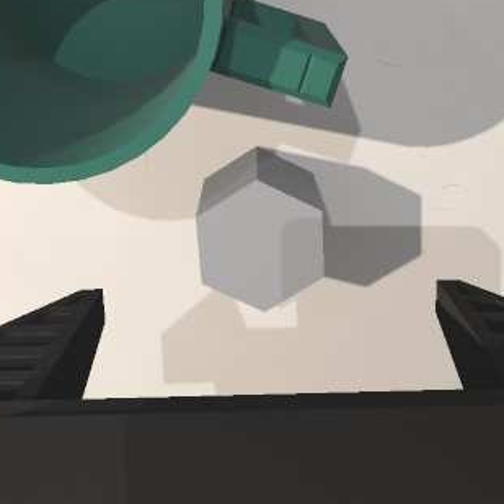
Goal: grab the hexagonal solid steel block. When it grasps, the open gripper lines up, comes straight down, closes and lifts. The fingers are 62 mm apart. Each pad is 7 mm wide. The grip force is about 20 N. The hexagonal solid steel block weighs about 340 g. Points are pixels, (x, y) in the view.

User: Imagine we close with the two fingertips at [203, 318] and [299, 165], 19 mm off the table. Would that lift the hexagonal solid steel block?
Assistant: Yes.
